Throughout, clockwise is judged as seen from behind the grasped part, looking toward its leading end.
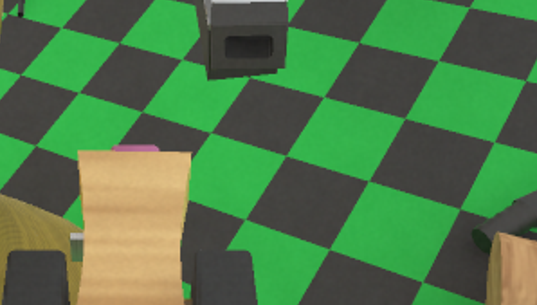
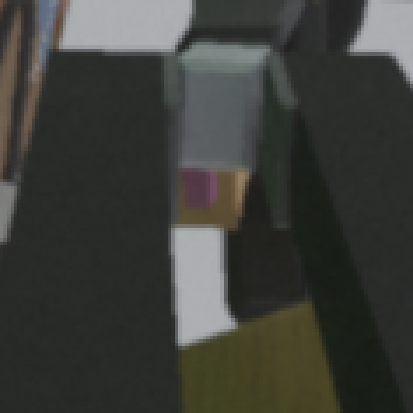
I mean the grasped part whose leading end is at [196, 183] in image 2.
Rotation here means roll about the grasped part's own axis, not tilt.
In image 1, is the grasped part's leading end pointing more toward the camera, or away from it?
away
